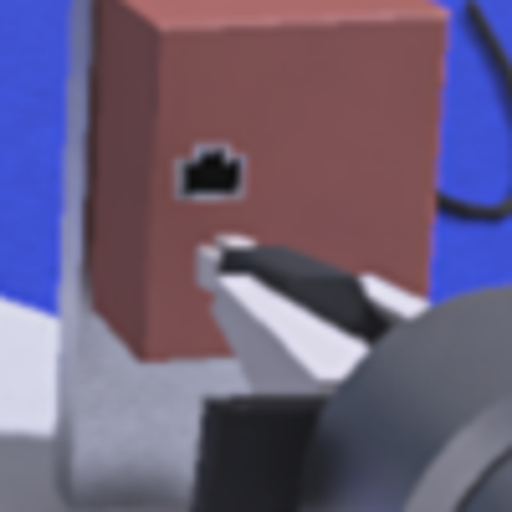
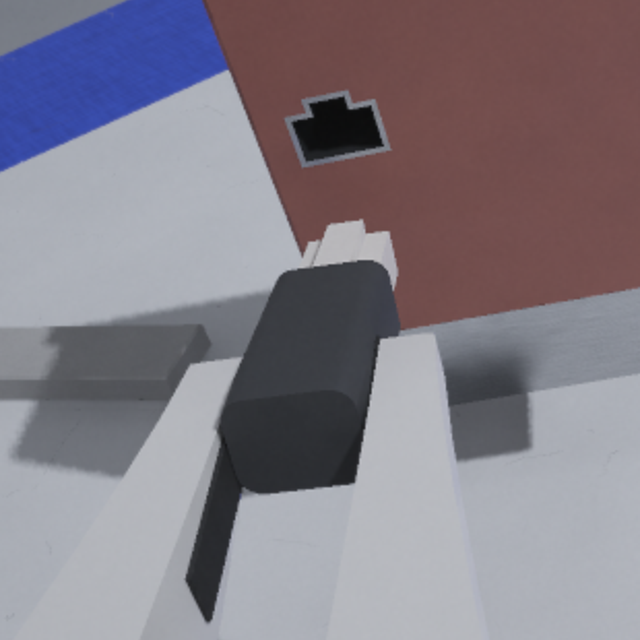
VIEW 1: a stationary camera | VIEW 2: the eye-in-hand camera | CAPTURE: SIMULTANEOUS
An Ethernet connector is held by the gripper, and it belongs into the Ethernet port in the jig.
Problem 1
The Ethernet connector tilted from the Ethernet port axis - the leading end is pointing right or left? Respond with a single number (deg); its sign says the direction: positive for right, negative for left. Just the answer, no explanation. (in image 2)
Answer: 4
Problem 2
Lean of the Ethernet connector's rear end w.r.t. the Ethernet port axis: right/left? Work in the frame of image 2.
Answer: left
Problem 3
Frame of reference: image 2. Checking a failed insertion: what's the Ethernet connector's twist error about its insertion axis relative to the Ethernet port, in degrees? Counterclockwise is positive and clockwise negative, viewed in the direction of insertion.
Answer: -3°
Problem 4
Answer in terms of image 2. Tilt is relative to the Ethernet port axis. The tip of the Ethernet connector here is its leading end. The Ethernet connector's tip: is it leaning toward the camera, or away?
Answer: away
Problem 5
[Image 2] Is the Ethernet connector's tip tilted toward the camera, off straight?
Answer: No.
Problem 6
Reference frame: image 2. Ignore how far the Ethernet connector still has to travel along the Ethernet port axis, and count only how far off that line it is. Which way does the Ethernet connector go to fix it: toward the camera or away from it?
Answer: Toward the camera, 13 mm.
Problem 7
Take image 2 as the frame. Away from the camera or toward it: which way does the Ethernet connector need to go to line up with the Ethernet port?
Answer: toward
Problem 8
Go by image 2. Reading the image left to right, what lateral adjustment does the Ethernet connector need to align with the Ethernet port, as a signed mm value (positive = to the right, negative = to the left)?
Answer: -5 mm
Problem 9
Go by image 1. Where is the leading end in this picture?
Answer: [225, 265]
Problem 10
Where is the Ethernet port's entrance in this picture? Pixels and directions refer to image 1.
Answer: [210, 177]
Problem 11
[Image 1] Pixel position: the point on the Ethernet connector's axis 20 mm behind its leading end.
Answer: [266, 284]
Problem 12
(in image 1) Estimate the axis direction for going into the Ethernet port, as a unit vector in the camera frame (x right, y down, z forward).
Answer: [-0.16, -0.24, 0.96]
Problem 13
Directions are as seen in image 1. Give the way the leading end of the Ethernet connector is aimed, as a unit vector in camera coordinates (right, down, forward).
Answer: [-0.17, -0.07, 0.98]
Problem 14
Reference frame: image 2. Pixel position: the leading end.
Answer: [353, 256]
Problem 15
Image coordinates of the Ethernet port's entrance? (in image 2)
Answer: [337, 133]
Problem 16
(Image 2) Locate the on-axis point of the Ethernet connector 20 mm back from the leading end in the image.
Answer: [333, 323]
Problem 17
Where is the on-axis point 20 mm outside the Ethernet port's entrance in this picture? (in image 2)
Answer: [322, 208]
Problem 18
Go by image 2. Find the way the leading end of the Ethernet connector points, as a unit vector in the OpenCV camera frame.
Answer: [0.03, -0.43, 0.90]
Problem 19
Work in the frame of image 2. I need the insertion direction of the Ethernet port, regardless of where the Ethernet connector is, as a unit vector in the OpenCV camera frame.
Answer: [0.00, -0.58, 0.82]
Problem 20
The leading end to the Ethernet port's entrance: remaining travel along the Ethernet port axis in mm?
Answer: 11 mm
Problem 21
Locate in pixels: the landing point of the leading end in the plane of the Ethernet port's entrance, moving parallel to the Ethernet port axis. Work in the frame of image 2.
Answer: [360, 213]
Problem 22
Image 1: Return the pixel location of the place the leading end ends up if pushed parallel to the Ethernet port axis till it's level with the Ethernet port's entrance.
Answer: [203, 246]
